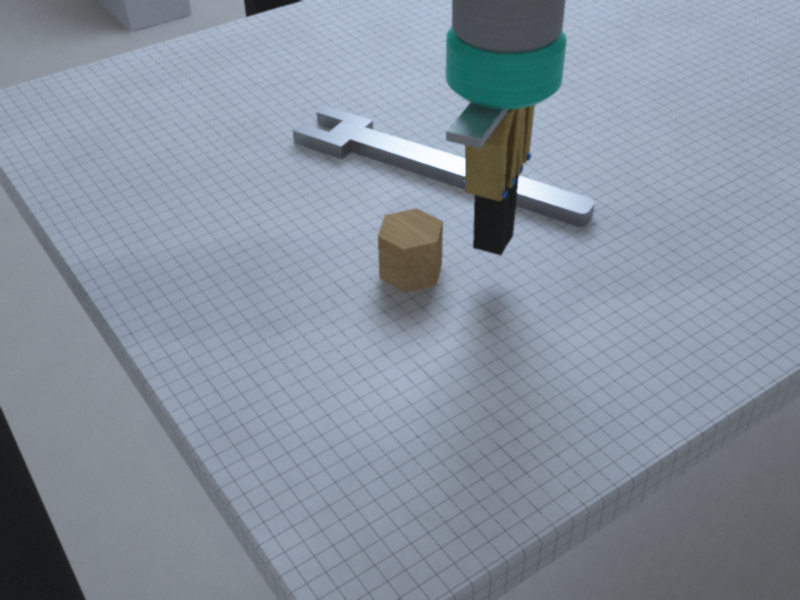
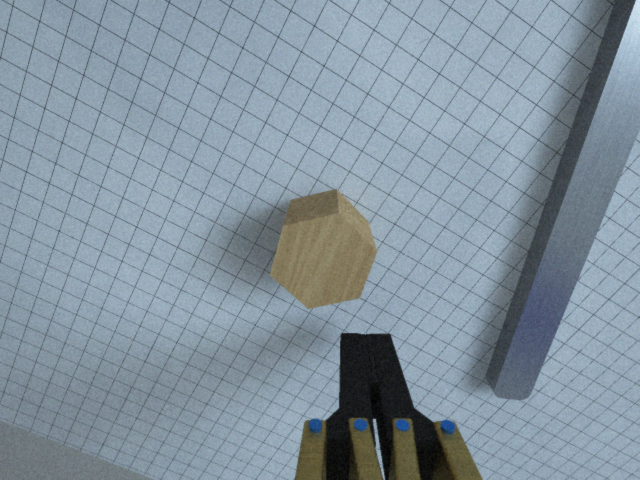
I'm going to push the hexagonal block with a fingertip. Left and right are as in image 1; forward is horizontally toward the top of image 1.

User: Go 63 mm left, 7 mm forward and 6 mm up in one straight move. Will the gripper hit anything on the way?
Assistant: Yes
